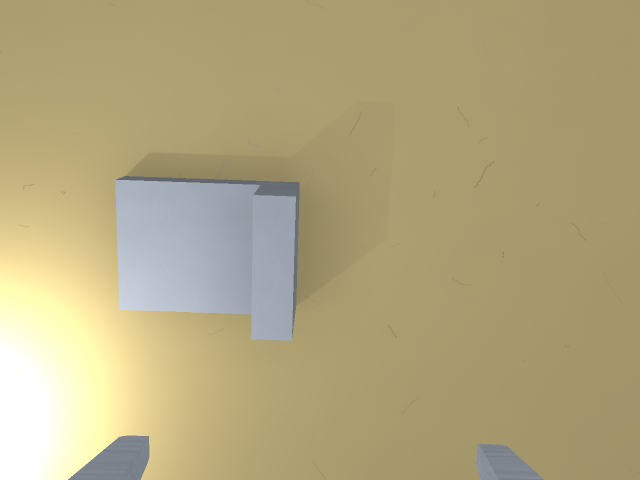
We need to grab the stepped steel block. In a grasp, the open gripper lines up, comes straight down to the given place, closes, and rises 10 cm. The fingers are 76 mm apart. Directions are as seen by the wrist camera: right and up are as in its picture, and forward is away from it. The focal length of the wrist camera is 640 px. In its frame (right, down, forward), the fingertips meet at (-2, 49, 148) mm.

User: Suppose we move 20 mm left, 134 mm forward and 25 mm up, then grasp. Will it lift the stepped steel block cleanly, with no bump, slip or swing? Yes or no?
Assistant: Yes

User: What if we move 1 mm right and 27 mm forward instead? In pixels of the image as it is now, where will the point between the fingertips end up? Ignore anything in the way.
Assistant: (316, 417)

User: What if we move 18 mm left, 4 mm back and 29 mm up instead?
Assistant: (234, 326)

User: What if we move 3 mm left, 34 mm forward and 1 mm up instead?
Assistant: (305, 407)

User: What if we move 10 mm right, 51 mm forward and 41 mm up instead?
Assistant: (346, 263)

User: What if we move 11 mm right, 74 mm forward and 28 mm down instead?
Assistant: (346, 459)
